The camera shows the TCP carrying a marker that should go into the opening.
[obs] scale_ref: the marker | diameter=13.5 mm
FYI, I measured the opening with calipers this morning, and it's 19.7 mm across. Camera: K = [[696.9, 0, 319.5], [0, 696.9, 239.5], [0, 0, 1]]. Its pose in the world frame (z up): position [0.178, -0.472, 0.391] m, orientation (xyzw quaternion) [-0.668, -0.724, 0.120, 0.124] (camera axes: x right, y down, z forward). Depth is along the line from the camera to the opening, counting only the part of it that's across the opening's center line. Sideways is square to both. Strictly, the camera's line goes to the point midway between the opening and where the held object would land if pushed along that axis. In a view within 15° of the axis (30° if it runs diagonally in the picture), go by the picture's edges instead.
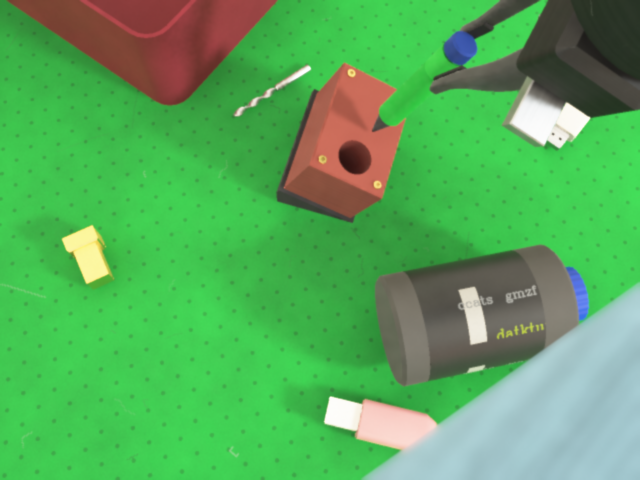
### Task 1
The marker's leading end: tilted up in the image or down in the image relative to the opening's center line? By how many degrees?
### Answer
2° down
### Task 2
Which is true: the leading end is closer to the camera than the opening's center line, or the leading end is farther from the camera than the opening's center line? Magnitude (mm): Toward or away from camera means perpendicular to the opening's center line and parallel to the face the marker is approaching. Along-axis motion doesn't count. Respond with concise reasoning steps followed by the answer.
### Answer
Leading end at (372, 131), opening at (355, 157)
Gap along the axis ≈ 2.9 mm
Pushed straight in, it lands at (370, 132)
Its miss has a component of 27.4 px farther from the camera
Scale that way ≈ 1.55 px/mm
Offset = 27.4 / 1.55 = 17.7 mm
So: 17.7 mm farther
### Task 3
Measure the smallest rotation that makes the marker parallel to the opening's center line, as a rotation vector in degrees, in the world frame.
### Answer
[3, 7, -3]
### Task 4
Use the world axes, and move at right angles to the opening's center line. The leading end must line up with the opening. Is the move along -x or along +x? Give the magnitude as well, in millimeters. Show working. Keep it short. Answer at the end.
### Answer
Move down in the image ≈ 5.0 mm, along [0.65, 0.69, -0.31]
Move farther from the camera ≈ -17.7 mm, along [-0.75, 0.63, -0.18]
x: 5.0 × 0.65 + -17.7 × -0.75 = 16.5 mm
So: 16.5 mm +x
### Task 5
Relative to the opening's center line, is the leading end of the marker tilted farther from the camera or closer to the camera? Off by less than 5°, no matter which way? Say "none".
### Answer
closer
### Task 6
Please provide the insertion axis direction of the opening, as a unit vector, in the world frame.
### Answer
[-0.08, -0.35, -0.93]
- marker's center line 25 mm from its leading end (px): (396, 109)
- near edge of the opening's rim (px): (342, 167)
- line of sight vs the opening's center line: 31°
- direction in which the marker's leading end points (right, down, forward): [-0.42, 0.33, 0.85]
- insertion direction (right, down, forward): [-0.36, 0.22, 0.91]
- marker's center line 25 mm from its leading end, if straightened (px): (393, 113)
